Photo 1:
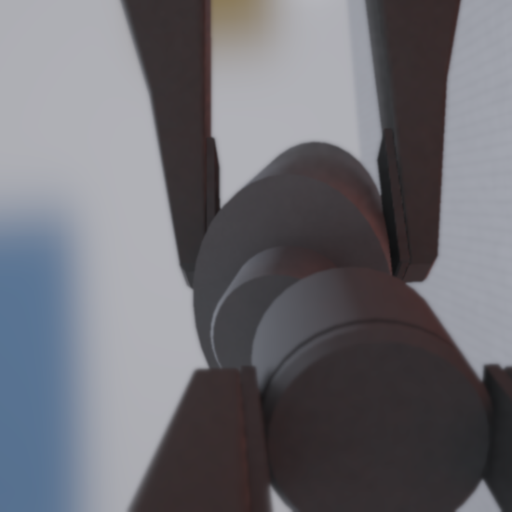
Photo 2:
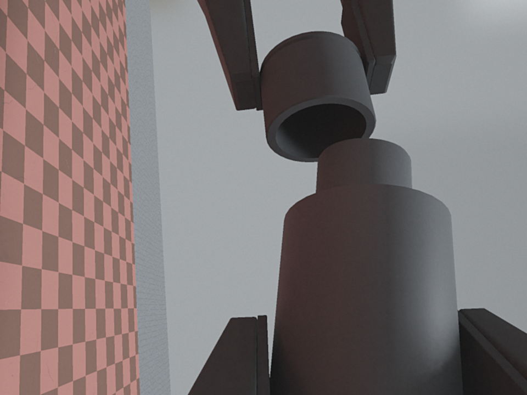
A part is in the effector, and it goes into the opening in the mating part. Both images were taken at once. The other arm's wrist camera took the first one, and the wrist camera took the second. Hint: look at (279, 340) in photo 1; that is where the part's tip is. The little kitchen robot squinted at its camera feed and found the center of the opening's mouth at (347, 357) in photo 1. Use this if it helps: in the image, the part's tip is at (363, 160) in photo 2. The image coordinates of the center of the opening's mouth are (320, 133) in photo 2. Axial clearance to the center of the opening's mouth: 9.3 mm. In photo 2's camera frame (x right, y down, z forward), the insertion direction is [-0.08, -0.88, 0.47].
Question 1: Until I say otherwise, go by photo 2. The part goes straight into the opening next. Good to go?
No. Swing the part's back end 11° right and 2° toward the camera, pivoting on its tip. Move the part 9.8 mm left and 3.4 mm toward the camera. Then push it straight in.
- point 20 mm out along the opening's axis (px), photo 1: (330, 308)
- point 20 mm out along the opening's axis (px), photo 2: (331, 196)
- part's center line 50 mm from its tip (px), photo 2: (360, 356)
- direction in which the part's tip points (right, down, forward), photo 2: [0.10, -0.92, 0.39]
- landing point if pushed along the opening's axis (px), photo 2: (357, 132)
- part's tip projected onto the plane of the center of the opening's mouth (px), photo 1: (282, 365)
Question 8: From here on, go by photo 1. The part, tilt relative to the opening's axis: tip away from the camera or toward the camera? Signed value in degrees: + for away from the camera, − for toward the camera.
-7
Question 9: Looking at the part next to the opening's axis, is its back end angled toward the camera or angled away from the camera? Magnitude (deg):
away, 7°
